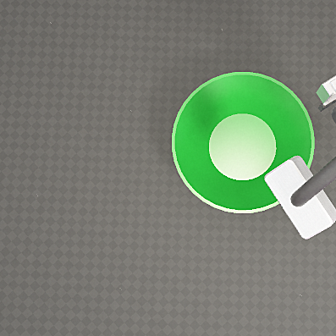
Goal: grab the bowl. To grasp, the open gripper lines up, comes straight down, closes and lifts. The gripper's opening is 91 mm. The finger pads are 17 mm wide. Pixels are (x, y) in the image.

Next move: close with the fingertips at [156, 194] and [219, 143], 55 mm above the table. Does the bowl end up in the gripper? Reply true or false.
false
